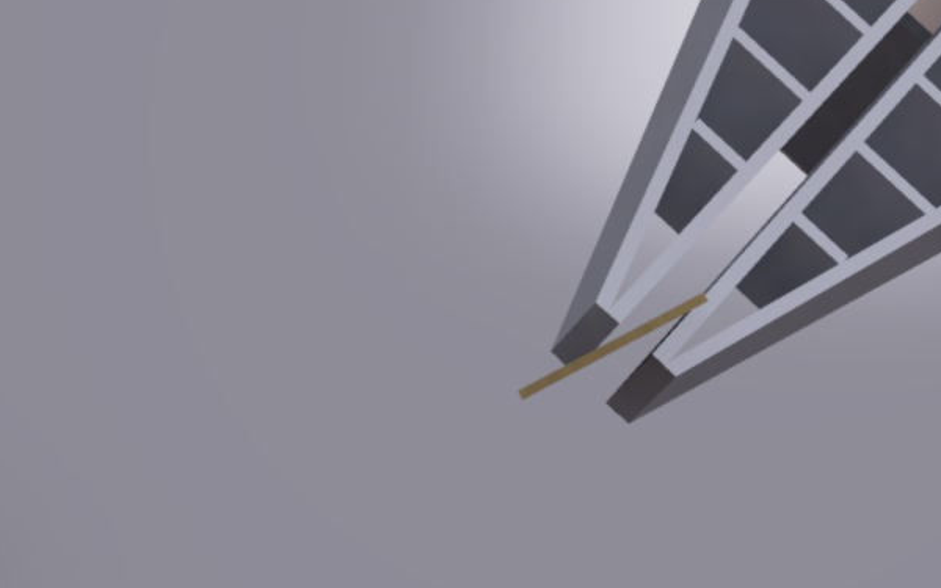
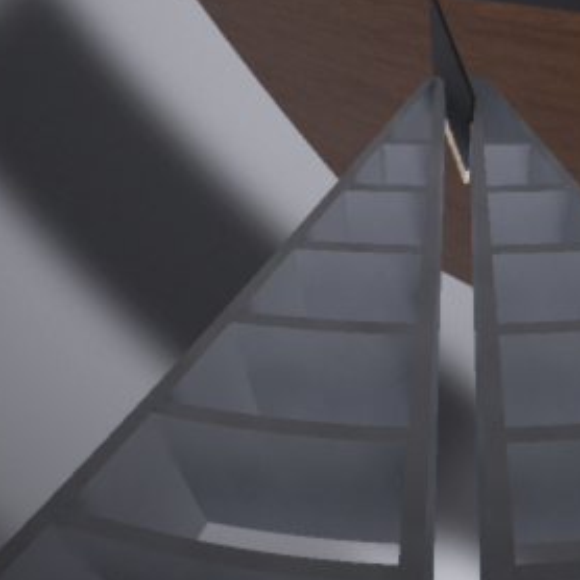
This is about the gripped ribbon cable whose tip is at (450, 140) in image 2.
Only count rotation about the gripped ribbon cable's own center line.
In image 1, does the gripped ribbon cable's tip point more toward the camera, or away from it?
Toward
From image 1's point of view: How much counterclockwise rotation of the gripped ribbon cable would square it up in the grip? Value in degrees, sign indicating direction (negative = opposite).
19.3
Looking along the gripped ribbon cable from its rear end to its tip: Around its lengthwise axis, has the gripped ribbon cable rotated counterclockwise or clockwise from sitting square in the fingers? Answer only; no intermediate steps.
Counterclockwise
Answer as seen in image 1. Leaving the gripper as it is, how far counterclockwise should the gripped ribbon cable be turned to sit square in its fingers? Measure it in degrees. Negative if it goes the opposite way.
19.3
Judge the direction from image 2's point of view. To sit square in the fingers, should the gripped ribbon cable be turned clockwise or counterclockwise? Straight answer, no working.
Clockwise
